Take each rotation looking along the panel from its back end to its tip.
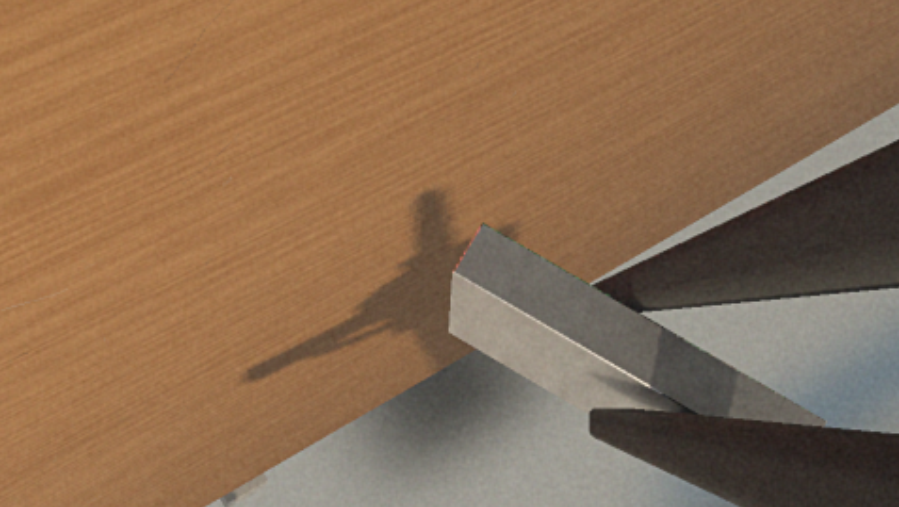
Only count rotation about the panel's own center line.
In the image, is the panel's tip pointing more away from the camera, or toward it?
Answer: away
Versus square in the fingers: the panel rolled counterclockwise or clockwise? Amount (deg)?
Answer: 31 deg clockwise
